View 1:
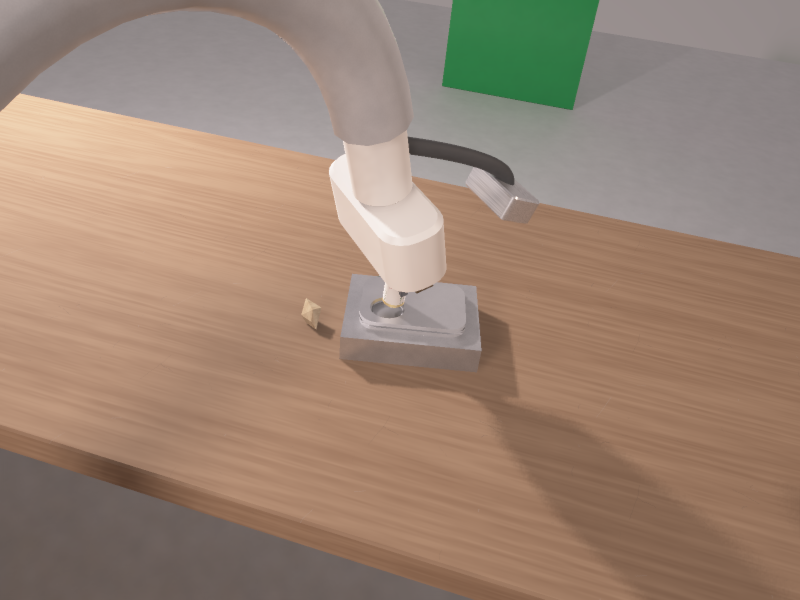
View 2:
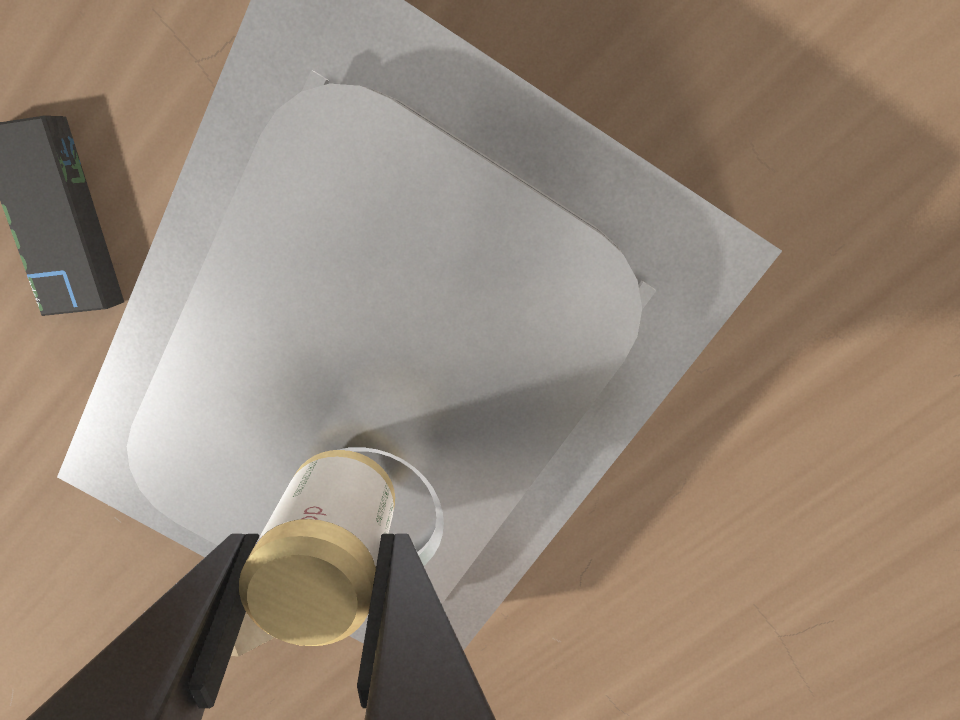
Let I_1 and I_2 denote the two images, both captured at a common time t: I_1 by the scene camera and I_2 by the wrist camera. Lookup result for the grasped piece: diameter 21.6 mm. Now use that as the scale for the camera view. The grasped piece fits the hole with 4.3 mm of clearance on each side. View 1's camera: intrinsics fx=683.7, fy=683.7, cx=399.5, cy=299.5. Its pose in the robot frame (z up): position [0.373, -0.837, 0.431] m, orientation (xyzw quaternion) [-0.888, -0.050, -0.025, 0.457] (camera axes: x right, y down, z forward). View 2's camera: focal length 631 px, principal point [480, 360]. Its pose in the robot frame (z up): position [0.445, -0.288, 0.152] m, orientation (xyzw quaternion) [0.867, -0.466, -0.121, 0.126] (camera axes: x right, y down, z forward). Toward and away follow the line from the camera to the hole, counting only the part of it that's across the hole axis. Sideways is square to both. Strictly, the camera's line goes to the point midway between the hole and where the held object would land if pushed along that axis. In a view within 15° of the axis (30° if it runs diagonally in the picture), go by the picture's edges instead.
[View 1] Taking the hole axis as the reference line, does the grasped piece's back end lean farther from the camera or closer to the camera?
closer

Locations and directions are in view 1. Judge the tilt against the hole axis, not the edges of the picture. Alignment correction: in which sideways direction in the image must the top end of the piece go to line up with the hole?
Left

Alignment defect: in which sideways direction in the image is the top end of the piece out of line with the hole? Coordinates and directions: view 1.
Right

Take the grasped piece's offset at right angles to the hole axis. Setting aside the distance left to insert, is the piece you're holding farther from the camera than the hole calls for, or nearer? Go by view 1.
Farther

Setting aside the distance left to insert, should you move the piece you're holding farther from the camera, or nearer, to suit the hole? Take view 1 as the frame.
Nearer
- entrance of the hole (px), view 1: [387, 307]
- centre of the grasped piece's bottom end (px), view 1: [393, 301]
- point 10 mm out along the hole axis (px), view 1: [388, 299]
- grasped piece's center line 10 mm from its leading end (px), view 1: [394, 294]
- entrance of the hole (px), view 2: [366, 517]
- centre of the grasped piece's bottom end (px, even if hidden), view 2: [345, 491]
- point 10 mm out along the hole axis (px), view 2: [353, 545]
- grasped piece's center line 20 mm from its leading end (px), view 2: [322, 549]
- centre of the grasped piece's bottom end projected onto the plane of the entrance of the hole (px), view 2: [348, 485]
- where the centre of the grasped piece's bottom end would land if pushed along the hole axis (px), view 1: [392, 303]

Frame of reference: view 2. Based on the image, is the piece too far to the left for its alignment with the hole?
Yes

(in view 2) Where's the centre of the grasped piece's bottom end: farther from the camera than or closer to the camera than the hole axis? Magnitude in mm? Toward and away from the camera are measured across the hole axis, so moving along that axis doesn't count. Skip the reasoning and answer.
5.4 mm closer

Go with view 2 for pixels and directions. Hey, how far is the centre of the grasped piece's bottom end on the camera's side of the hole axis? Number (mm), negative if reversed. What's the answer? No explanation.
5.4
